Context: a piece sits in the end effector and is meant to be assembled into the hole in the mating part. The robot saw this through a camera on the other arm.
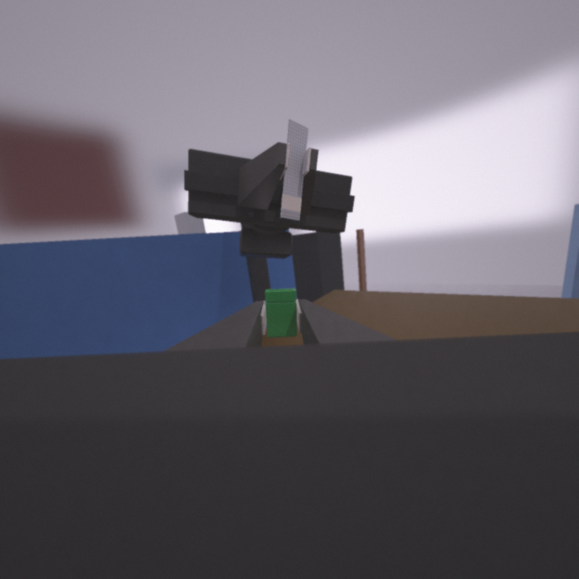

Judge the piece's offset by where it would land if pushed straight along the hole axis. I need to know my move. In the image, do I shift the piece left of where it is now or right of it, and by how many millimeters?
Left of it, 5.7 mm
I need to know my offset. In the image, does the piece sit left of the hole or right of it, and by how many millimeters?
Right of it, 5.7 mm
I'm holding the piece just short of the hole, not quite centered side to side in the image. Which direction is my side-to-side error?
Rightward.
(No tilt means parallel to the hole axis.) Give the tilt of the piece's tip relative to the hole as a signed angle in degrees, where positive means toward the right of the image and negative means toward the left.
-7°
